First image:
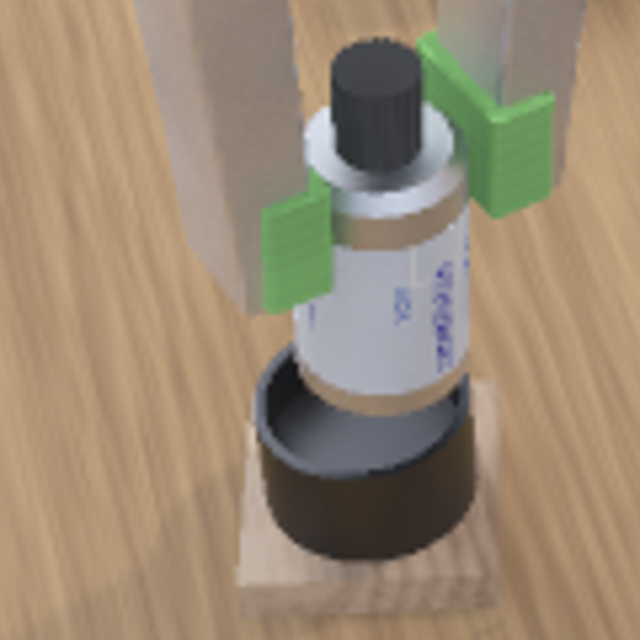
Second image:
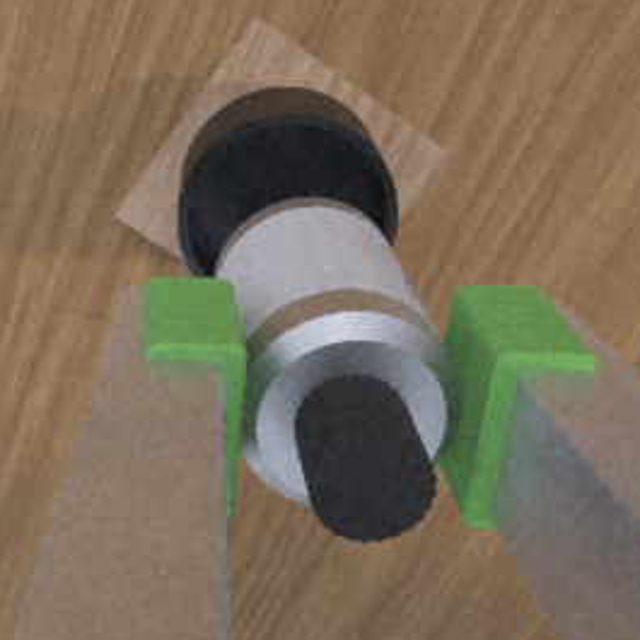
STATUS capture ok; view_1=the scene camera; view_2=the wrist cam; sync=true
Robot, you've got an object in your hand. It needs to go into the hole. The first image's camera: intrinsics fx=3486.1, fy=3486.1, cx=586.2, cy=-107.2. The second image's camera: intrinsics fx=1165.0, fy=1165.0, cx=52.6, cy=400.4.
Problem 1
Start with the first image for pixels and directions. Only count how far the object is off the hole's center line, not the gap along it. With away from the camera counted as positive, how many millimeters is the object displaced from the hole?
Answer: -3.1 mm

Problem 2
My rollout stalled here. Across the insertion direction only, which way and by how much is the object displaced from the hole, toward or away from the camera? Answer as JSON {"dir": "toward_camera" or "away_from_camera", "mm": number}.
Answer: {"dir": "toward_camera", "mm": 3.1}

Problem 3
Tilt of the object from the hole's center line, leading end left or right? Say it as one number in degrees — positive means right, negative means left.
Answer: -4

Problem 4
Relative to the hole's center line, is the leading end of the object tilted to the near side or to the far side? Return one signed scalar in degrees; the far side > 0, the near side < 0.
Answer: 0
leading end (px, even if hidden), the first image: [383, 363]
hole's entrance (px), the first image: [361, 397]
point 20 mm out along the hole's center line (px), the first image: [348, 288]
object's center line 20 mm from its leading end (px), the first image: [381, 249]
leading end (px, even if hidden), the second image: [300, 276]
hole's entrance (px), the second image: [286, 222]
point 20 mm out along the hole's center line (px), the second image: [296, 276]
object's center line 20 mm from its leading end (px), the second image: [323, 345]
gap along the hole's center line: 8.9 mm
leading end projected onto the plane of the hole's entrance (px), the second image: [296, 253]
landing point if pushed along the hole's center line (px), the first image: [389, 411]
